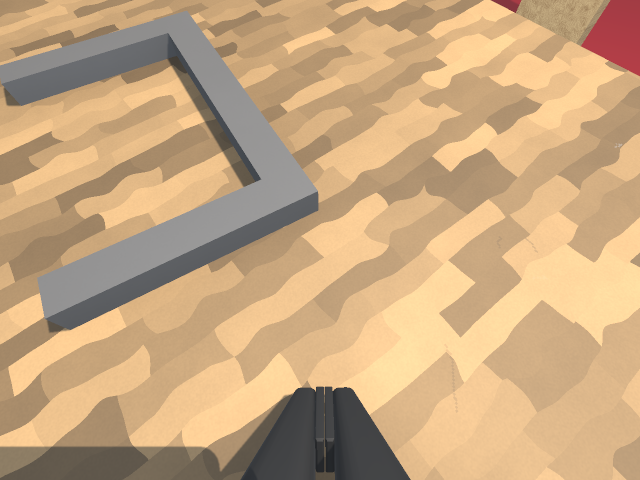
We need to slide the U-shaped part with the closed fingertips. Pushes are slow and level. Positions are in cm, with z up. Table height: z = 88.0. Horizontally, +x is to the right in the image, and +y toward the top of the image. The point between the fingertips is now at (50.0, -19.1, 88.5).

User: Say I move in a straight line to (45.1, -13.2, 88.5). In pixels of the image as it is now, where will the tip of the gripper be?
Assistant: (194, 229)

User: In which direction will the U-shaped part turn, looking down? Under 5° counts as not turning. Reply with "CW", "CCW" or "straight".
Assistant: straight

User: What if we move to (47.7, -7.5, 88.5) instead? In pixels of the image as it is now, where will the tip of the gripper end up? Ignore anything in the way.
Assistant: (272, 124)
